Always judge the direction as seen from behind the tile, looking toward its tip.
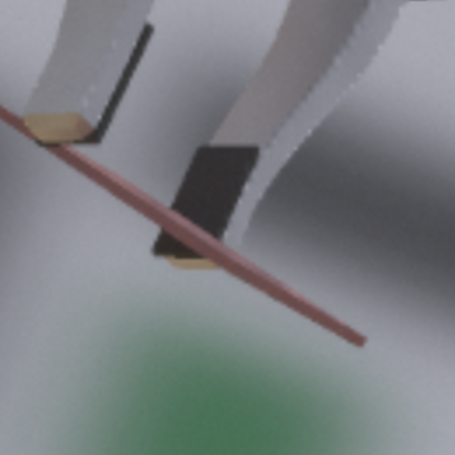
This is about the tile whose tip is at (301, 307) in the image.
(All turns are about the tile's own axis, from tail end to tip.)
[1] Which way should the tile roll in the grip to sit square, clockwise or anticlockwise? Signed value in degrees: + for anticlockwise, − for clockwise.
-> 12
